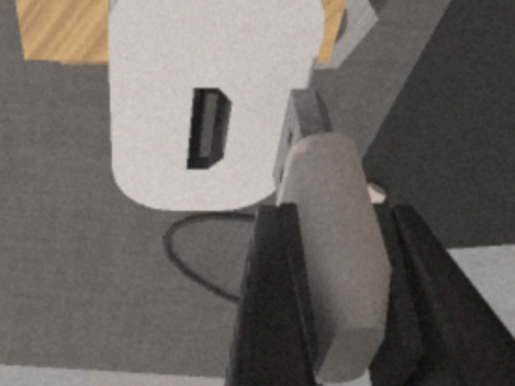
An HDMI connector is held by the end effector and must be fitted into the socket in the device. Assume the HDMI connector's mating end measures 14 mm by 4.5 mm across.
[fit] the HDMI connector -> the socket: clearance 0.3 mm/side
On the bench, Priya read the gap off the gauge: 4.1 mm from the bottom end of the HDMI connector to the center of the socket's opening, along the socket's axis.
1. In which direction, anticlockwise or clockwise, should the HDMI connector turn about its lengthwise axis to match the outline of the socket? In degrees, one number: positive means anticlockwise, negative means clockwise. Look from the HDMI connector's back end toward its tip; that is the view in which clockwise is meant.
-1
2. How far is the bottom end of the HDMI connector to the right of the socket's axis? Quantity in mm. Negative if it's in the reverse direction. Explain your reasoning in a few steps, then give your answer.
Tip at (298, 132), socket at (208, 131)
Gap along the axis ≈ 4.1 mm
Pushed straight in, it lands at (294, 108)
Its miss has a component of 88.2 px to the right
Scale that way ≈ 7.88 px/mm
Offset = 88.2 / 7.88 = 11.2 mm
Answer: 11.2
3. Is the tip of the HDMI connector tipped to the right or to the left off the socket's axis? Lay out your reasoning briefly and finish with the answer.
Tip at (298, 132)
30 mm back along its center line: (345, 340)
If it were straight, that would be at (333, 344)
The difference has a component of 12.6 px to the right
At about 10.2 px/mm, that's 12.6 / 10.2 = 1.2 mm
Its back end leans asin(1.2 / 30) = 2° that way, so its tip points to the left
Answer: left
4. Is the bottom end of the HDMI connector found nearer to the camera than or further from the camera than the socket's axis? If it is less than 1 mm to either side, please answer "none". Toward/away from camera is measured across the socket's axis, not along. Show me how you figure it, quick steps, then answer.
Tip at (298, 132), socket at (208, 131)
Gap along the axis ≈ 4.1 mm
Pushed straight in, it lands at (294, 108)
Its miss has a component of 8.6 px nearer to the camera
Scale that way ≈ 5.71 px/mm
Offset = 8.6 / 5.71 = 1.5 mm
Answer: nearer
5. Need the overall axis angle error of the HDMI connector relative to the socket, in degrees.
3
